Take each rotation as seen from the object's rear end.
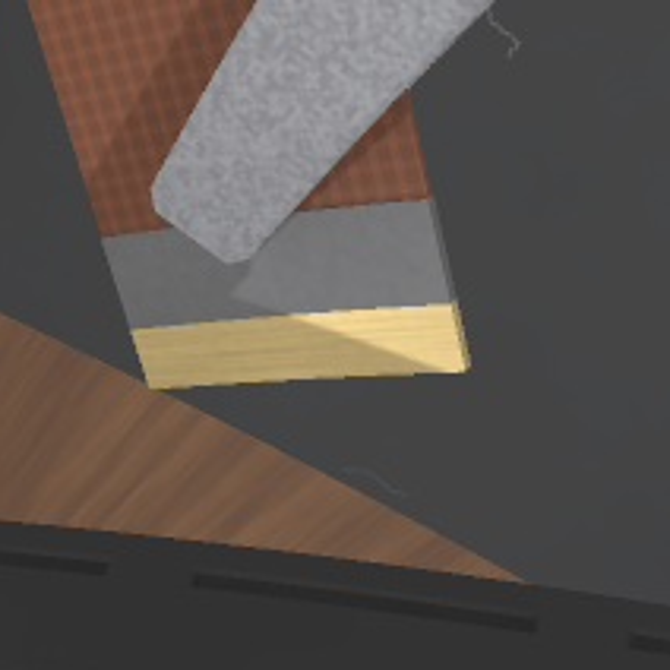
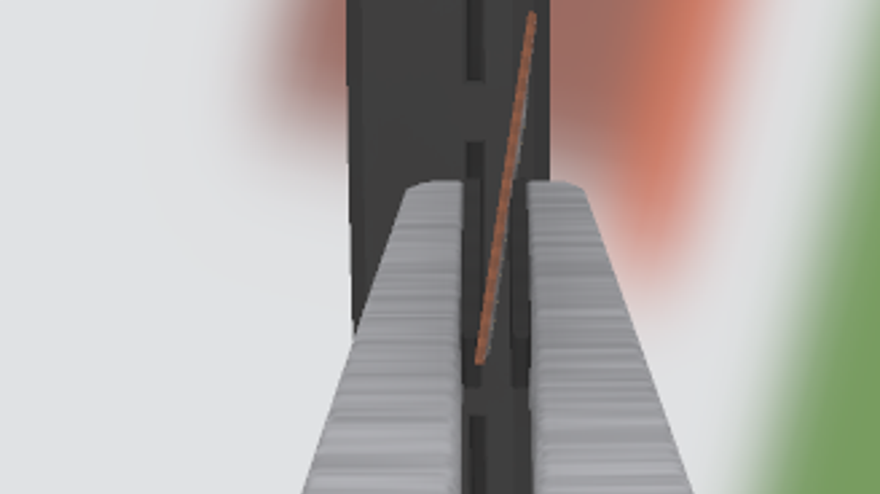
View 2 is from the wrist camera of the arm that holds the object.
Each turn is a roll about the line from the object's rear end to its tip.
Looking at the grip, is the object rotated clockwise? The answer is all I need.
Yes
